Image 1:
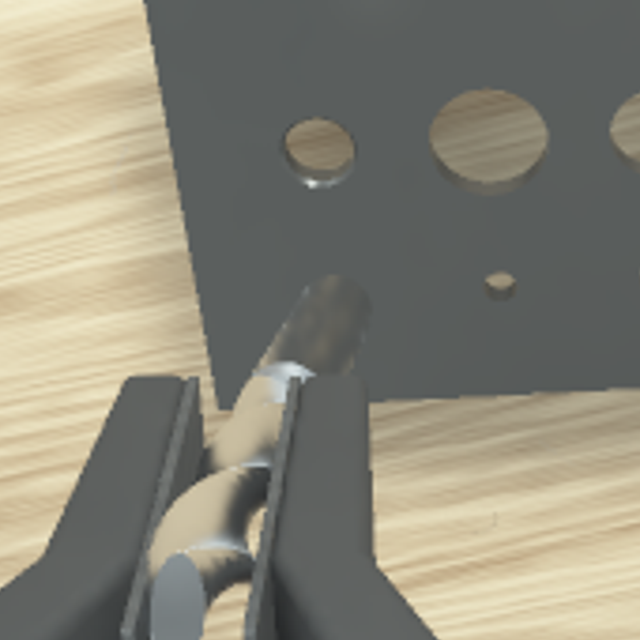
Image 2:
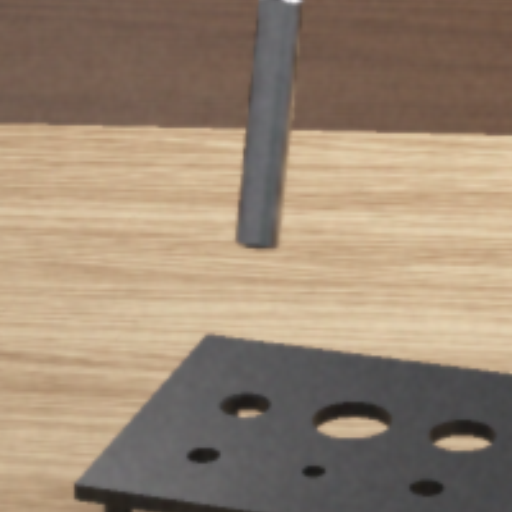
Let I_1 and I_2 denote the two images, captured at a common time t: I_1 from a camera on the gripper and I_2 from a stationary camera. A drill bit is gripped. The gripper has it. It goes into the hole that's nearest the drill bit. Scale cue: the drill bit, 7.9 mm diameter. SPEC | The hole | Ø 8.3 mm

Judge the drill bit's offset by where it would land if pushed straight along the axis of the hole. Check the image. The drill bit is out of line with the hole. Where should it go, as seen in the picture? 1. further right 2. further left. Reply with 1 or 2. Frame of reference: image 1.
2
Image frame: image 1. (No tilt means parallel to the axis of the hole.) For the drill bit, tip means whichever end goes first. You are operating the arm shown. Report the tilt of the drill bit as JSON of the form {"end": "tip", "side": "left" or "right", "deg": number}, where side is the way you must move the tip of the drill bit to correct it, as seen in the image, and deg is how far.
{"end": "tip", "side": "left", "deg": 5}
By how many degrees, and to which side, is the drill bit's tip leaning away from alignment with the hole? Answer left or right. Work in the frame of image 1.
5 degrees, right
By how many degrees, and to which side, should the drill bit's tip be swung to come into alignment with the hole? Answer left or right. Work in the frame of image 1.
5 degrees, left
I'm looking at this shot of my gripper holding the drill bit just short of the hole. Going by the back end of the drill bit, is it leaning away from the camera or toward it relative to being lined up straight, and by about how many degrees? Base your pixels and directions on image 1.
Toward the camera, 21°
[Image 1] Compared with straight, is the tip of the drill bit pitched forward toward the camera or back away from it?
The tip is pitched back away from the camera.
